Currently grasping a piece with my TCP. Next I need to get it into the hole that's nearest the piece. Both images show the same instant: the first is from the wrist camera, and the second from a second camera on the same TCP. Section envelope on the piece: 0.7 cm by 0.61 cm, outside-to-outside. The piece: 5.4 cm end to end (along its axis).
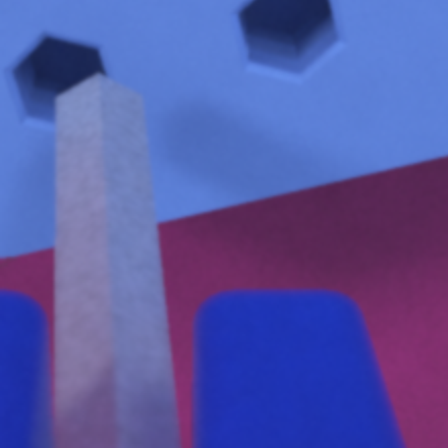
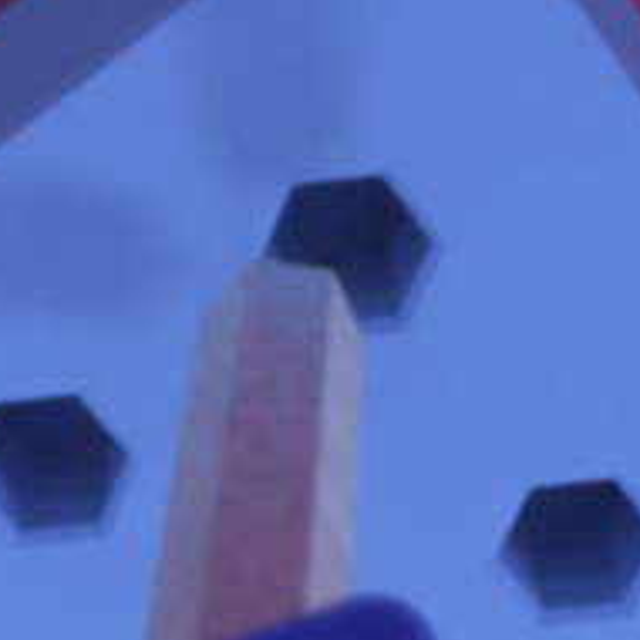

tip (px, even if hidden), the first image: [99, 116]
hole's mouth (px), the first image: [62, 86]
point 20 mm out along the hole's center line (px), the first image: [44, 214]
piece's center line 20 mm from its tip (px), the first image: [106, 252]
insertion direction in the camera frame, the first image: [0.00, -0.54, 0.84]
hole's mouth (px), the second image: [345, 255]
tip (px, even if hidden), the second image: [282, 325]
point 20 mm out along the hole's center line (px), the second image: [356, 458]
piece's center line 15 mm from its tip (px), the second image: [263, 498]
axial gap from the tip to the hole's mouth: 5.2 mm
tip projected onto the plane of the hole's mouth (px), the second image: [282, 278]
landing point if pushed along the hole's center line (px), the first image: [102, 87]
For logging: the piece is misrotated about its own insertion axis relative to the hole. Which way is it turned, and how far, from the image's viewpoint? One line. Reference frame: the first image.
clockwise 15 degrees
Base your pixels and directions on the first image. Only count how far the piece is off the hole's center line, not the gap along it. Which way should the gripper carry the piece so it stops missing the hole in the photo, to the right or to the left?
It should carry it to the left.
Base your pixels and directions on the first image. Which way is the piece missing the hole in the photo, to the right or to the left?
It's missing it to the right.
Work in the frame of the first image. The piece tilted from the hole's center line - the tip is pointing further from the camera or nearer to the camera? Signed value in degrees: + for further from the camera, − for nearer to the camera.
1
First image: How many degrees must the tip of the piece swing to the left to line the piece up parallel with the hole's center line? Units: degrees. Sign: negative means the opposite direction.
-3
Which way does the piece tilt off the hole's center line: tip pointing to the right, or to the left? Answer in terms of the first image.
left
